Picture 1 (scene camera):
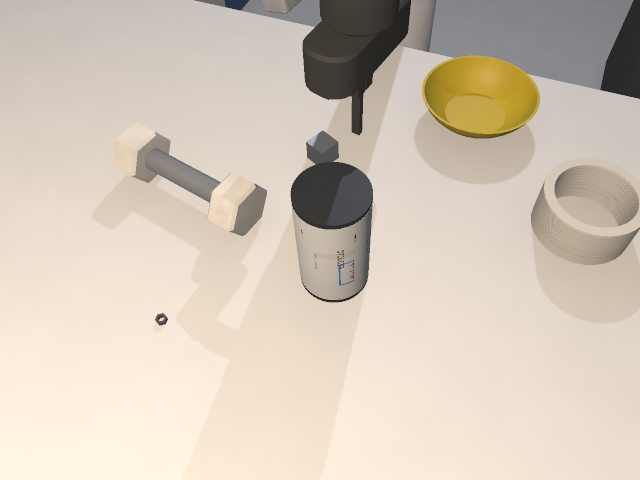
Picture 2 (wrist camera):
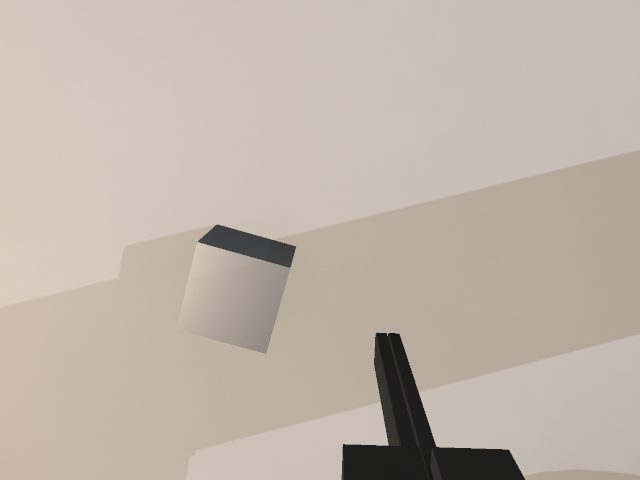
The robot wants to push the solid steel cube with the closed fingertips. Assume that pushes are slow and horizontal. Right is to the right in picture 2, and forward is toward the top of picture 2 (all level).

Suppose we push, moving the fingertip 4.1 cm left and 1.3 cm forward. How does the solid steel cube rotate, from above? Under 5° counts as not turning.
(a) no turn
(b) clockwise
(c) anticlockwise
b

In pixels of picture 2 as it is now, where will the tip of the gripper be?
(247, 305)

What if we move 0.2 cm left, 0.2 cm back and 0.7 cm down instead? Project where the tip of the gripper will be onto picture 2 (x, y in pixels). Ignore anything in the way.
(378, 344)
